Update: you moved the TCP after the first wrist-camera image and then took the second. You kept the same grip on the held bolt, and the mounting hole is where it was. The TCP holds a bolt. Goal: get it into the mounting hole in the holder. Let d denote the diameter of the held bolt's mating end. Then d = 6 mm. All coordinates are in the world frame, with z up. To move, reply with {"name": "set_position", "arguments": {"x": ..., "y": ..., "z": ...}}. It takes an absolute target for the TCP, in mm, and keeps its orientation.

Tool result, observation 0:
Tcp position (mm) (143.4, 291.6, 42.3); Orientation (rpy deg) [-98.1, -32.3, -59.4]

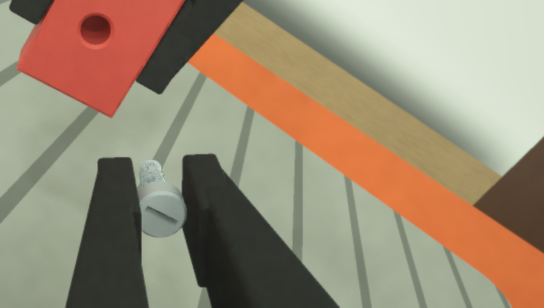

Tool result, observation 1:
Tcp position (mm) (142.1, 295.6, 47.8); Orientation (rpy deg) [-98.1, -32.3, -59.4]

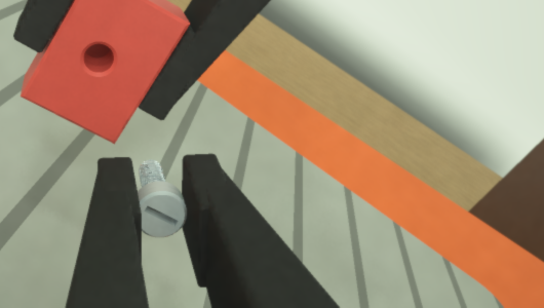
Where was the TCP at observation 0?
(143.4, 291.6, 42.3)

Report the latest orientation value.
[-98.1, -32.3, -59.4]
